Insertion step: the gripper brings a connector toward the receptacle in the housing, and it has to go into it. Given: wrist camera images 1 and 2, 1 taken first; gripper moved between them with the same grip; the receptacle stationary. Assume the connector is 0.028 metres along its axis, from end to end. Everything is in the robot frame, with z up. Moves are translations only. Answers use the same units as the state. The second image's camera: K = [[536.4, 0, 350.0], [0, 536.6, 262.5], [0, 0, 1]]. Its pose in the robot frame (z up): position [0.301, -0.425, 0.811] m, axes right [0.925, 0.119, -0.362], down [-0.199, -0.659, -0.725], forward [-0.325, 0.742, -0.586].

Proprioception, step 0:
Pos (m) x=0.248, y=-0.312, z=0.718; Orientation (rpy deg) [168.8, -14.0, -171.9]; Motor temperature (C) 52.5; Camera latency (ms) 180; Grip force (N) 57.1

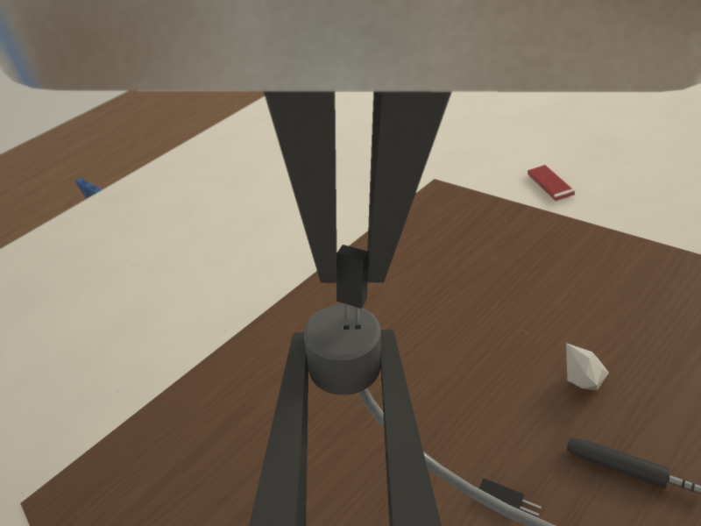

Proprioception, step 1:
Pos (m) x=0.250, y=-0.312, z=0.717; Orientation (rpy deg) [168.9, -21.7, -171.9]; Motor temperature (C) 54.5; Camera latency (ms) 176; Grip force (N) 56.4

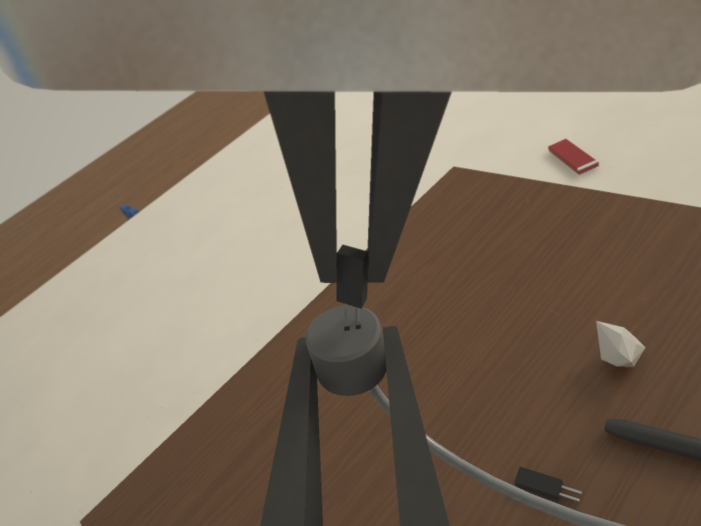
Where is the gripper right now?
x=0.250, y=-0.312, z=0.717

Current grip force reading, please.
56.4 N

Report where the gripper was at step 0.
x=0.248, y=-0.312, z=0.718
